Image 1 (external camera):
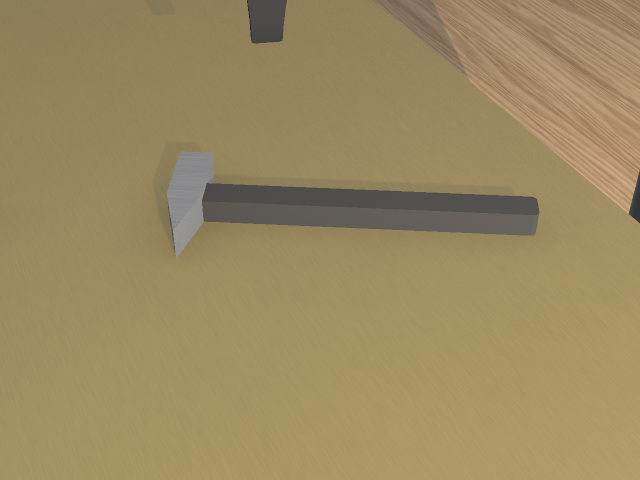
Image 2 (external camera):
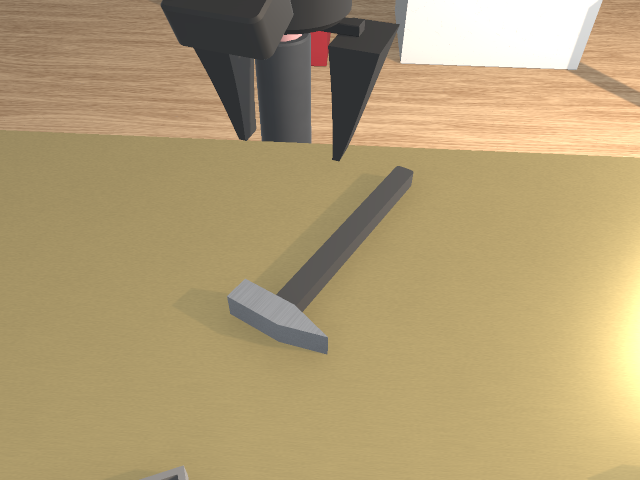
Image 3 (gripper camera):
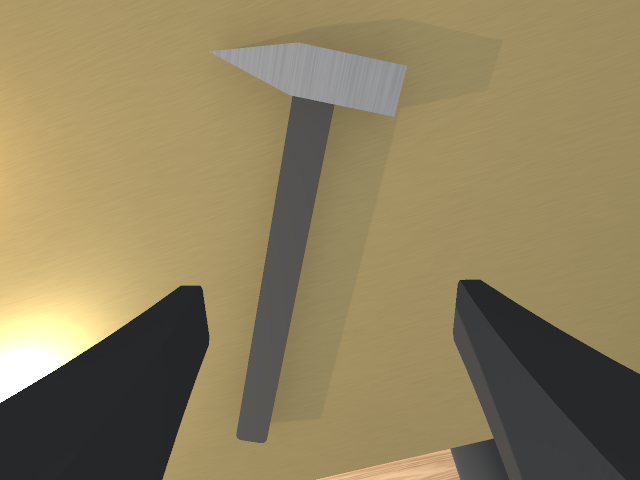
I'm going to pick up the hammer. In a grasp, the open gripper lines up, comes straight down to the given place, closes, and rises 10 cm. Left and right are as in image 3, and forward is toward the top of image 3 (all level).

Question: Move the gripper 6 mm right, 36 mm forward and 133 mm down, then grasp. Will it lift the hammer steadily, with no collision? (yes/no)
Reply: yes

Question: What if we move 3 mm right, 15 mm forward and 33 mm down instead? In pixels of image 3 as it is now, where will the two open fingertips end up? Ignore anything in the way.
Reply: (237, 215) and (442, 210)

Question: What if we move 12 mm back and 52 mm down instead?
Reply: (241, 267) and (412, 263)

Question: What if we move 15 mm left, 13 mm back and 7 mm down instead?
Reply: (165, 337) and (390, 333)
